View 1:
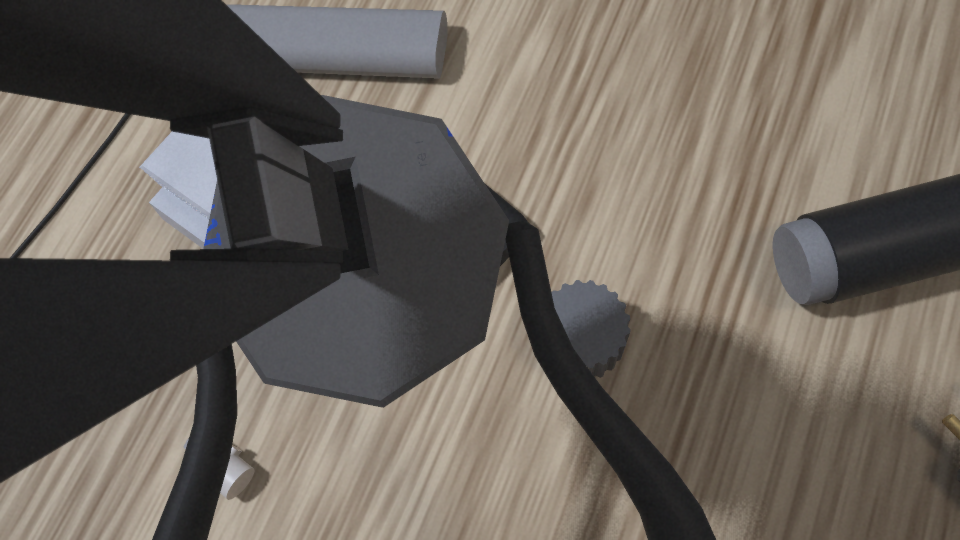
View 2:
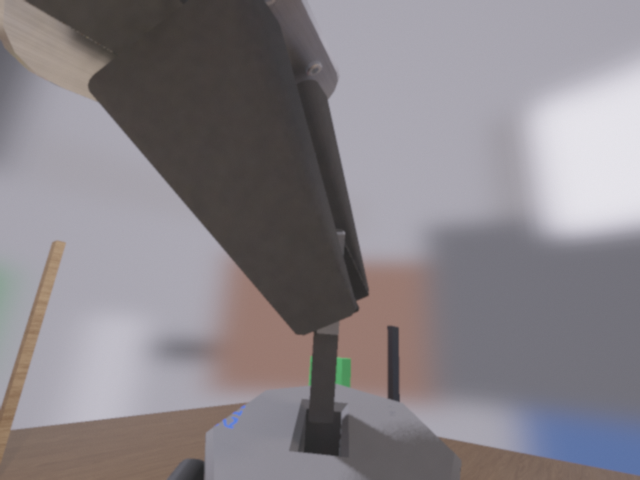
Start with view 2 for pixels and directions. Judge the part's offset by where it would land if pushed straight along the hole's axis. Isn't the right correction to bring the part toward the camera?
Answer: Yes

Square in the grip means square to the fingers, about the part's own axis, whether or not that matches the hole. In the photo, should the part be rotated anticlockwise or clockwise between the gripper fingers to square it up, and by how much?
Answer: It should be rotated 11° clockwise between the fingers.

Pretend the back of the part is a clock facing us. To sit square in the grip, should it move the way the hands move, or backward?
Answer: It should move the way the hands move, 11°.
